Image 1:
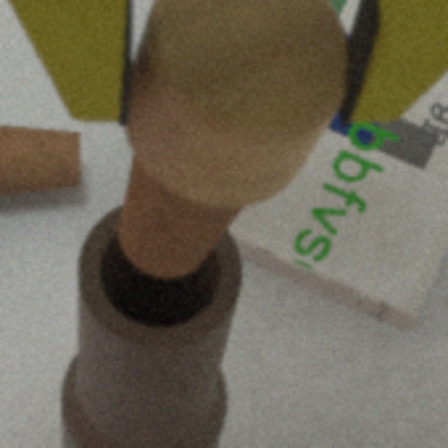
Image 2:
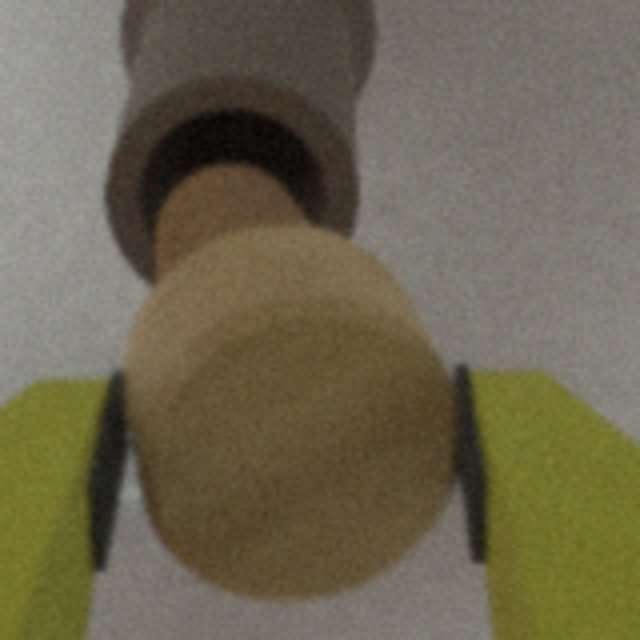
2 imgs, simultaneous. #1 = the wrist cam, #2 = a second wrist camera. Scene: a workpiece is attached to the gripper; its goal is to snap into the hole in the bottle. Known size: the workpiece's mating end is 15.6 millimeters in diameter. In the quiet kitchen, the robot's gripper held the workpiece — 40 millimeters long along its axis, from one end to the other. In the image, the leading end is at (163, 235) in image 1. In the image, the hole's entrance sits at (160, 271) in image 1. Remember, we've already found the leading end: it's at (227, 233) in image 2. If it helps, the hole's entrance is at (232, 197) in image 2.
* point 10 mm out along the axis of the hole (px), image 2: (227, 242)
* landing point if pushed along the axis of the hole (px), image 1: (159, 268)
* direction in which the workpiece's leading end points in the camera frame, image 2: [-0.17, -0.20, 0.96]
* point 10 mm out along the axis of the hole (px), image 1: (164, 235)
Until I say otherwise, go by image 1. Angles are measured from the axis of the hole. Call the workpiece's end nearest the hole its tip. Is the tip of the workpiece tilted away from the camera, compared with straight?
No
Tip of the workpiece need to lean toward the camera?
No
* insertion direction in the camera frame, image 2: [0.00, -0.23, 0.97]
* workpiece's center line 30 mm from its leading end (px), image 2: (282, 392)
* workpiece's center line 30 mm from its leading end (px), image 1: (226, 98)
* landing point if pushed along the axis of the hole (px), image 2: (231, 192)
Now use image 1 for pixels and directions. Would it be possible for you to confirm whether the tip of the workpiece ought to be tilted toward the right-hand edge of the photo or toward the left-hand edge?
It ought to be tilted toward the right-hand edge.
